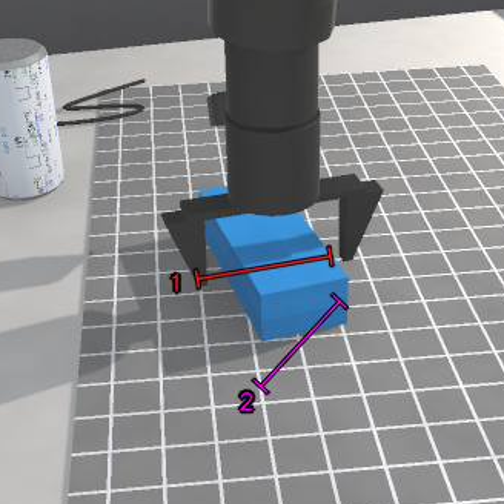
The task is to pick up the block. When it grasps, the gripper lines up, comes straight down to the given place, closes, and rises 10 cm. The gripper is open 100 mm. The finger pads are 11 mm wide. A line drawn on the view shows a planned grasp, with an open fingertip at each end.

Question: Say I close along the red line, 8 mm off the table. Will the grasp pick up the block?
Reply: Yes
